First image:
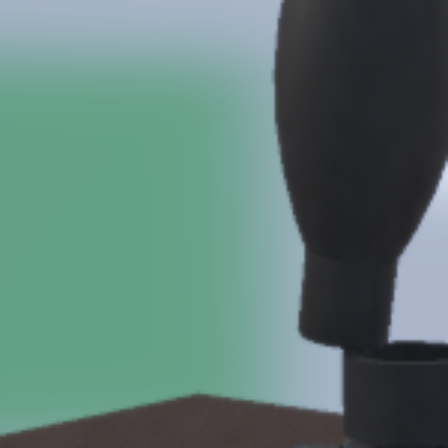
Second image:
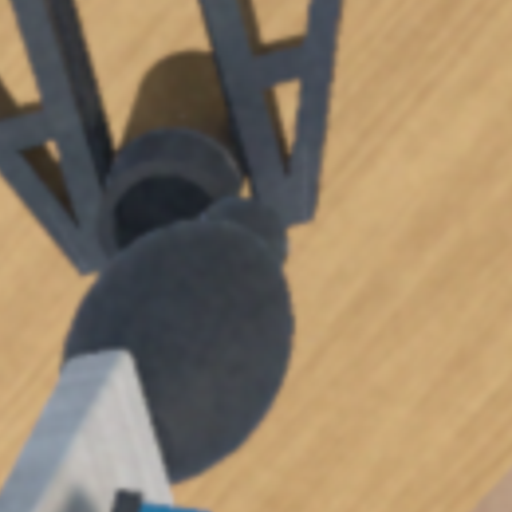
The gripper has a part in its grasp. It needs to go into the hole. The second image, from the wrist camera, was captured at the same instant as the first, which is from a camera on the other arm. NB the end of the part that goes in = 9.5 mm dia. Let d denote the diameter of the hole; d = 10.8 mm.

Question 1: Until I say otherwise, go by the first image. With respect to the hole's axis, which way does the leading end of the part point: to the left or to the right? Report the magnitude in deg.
Left, 7°

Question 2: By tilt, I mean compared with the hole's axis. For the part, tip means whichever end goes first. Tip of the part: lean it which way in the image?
Right

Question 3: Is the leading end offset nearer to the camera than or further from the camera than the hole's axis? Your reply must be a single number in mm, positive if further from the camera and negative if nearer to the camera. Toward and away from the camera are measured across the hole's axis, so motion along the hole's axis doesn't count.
3.2

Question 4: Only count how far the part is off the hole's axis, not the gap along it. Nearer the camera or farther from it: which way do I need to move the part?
Nearer the camera.

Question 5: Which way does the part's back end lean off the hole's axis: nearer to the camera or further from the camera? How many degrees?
Nearer, 5°

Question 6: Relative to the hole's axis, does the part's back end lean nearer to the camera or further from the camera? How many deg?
Nearer, 5°
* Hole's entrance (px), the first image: [409, 352]
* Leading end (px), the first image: [342, 337]
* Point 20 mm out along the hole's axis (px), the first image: [409, 145]
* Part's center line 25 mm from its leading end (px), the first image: [370, 83]
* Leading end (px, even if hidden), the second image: [242, 241]
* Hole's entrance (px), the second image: [166, 226]
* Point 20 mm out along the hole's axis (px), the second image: [146, 308]
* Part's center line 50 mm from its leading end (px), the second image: [112, 462]
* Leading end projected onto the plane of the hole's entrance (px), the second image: [242, 237]
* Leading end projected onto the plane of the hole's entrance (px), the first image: [343, 347]
